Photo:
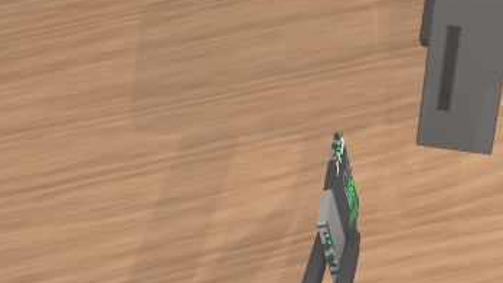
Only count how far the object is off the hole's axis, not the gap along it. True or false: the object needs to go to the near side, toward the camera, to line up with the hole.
True

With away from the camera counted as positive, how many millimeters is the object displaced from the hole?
29.6 mm

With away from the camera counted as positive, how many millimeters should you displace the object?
-29.6 mm

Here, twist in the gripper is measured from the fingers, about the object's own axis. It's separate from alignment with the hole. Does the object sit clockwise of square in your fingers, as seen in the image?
No

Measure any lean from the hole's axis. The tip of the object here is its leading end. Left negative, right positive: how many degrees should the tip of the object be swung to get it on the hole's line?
7°

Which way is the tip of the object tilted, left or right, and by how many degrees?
Left, 7 degrees

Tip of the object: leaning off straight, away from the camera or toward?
Toward

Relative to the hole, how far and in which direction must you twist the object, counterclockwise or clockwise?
Twist it 14° clockwise.

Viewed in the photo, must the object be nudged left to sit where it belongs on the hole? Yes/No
No
